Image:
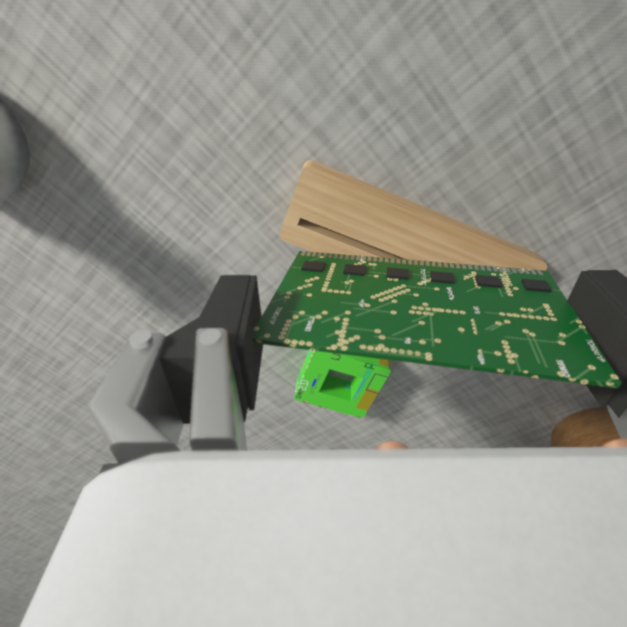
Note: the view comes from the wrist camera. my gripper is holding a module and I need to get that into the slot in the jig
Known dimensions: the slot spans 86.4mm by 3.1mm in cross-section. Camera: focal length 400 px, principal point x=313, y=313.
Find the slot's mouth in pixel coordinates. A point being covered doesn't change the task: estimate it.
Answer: x=404, y=262

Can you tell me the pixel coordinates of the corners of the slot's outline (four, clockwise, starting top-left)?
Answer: x=302, y=218, x=502, y=297, x=498, y=303, x=299, y=226

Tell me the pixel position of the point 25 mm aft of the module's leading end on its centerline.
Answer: x=418, y=296

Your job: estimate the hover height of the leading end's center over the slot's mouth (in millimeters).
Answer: 10.9

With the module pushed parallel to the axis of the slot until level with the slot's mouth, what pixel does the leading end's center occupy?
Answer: x=413, y=247

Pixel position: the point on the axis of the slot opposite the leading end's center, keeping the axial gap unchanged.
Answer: x=407, y=277

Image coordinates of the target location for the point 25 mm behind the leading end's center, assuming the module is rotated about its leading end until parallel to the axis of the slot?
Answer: x=427, y=302

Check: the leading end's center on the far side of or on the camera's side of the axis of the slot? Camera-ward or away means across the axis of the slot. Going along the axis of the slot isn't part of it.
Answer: camera's side

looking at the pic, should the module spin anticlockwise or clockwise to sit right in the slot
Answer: clockwise

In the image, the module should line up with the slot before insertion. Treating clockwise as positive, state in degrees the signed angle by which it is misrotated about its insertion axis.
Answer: -21°

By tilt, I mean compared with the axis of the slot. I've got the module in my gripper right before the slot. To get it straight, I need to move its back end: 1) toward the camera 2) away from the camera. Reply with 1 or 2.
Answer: 2

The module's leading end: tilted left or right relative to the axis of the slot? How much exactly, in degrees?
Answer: 5 degrees right

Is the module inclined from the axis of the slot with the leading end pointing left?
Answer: no

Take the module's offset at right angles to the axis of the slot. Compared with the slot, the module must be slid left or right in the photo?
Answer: Left

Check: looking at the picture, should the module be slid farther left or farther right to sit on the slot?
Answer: Farther left
